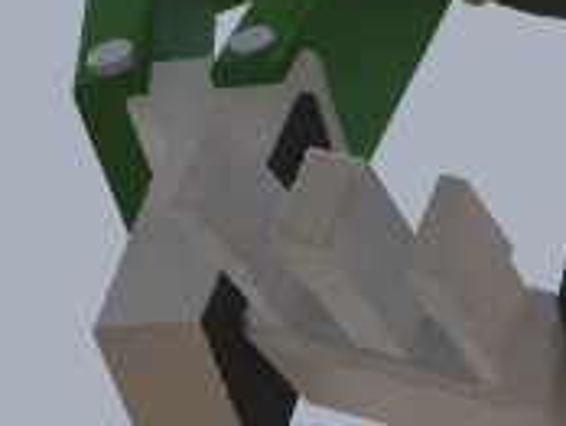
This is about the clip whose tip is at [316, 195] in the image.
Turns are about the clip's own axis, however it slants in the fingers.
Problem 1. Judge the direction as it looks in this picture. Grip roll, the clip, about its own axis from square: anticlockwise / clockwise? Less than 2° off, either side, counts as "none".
Clockwise

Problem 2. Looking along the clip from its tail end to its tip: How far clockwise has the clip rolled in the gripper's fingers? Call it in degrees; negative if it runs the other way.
-17
